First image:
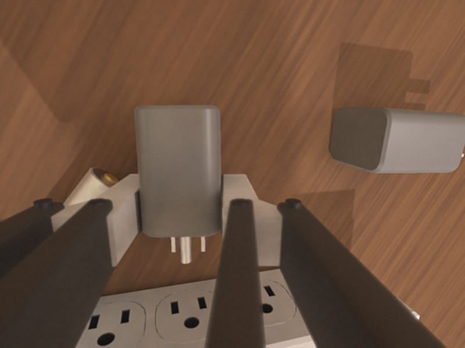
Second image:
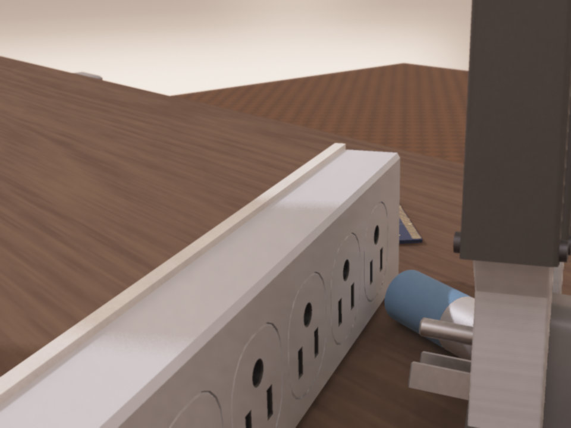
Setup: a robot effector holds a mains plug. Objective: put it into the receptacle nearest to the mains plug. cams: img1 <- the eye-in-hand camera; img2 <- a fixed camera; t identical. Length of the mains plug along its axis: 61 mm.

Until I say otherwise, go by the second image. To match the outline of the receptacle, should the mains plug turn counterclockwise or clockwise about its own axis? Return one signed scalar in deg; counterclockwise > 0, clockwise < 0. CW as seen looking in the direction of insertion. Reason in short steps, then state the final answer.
Across its leading end, its midline runs from (413, 380) to (421, 317)
Matched to the receptacle, that would run from (415, 377) to (420, 319)
So it's rolled about 14° clockwise
So: 14
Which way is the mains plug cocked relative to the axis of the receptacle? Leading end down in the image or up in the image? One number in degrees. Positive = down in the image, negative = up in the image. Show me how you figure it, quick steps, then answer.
Leading end at (417, 348)
30 mm back along its center line: (539, 372)
If it were straight, that would be at (539, 365)
The difference has a component of 7.0 px down in the image
At about 4.16 px/mm, that's 7.0 / 4.16 = 1.7 mm
Its tail end leans asin(1.7 / 30) = 3° that way, so its leading end points up in the image
So: -3
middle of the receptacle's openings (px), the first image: (189, 312)
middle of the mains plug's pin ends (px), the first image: (187, 254)
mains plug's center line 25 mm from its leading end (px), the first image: (185, 197)
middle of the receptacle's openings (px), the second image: (308, 335)
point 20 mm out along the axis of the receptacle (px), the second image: (381, 345)
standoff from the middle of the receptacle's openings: 29.5 mm
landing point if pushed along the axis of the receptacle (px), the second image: (308, 333)
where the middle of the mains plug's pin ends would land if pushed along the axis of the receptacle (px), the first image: (190, 313)
